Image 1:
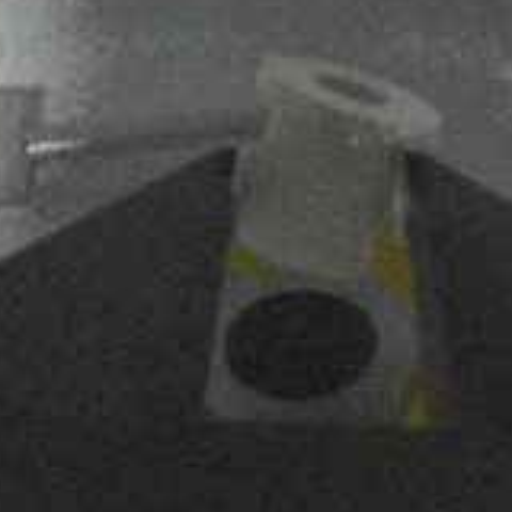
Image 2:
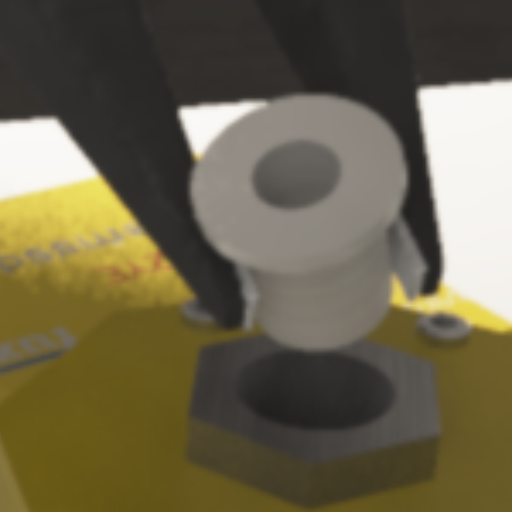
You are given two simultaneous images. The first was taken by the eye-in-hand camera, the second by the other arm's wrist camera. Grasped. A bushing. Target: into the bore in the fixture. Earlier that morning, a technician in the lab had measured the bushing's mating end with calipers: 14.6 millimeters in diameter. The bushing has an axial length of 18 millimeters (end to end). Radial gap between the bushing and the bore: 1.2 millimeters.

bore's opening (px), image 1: (299, 342)
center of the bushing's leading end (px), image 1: (300, 246)
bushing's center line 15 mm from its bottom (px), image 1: (343, 114)
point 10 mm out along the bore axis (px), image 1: (295, 271)
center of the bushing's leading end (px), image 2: (321, 290)
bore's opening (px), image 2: (314, 388)
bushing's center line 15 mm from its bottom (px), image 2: (300, 194)
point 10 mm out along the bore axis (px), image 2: (321, 303)
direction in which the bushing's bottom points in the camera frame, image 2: [0.21, 0.56, 0.80]
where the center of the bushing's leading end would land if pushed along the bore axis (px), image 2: (313, 395)
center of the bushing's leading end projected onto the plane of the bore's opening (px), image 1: (306, 334)
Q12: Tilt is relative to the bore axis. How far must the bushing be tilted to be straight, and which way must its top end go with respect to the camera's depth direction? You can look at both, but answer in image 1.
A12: 20 degrees, top end toward the camera
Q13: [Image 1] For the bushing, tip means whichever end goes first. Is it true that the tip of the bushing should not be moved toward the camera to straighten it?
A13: Yes
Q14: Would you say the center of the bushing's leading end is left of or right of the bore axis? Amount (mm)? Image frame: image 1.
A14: right, 0.7 mm
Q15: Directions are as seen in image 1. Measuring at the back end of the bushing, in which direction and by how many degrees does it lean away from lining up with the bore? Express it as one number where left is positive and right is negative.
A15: -21°
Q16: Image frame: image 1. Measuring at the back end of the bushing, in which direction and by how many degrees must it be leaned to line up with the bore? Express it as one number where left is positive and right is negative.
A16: +21°
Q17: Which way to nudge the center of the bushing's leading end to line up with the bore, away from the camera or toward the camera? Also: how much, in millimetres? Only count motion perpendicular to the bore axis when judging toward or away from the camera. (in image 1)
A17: toward, 1.3 mm
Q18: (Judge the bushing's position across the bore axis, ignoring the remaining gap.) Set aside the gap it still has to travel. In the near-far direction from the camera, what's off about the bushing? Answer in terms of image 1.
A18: It's too far from the camera.
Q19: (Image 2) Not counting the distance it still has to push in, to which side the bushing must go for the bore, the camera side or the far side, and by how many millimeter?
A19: To the far side, 1.5 mm.
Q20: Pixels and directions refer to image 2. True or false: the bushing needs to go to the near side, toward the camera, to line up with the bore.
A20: False
